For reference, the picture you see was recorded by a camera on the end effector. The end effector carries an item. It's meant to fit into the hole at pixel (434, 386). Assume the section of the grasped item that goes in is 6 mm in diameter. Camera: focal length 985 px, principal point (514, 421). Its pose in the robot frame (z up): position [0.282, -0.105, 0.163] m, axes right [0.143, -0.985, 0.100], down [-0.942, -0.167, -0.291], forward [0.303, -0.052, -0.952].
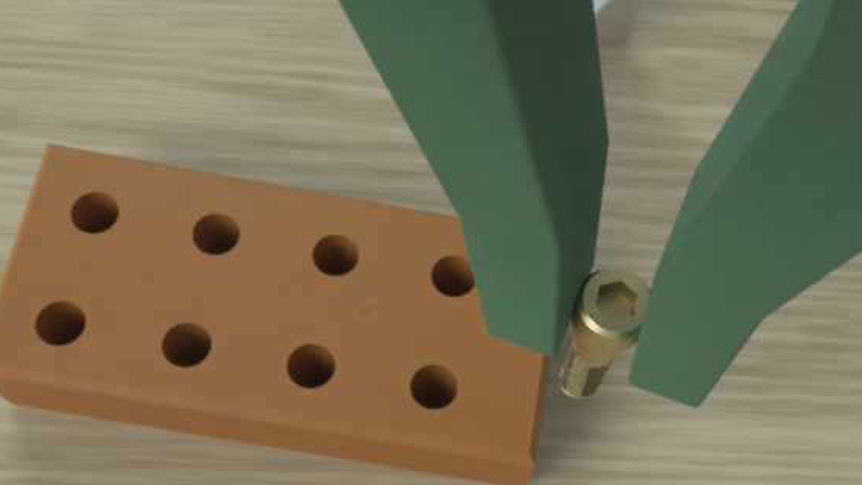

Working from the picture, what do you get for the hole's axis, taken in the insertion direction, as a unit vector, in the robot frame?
[0.00, 0.00, -1.00]
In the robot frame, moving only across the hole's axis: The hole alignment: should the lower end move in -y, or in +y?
+y
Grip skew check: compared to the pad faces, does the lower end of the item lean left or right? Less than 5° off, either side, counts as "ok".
Left
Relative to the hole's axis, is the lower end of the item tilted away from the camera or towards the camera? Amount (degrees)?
0°
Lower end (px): (579, 380)
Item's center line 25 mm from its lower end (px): (611, 312)
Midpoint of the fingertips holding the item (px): (610, 320)
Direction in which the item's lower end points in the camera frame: [-0.09, 0.29, 0.95]
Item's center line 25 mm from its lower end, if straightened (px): (612, 312)
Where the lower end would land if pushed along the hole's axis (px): (565, 408)
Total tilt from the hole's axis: 0°
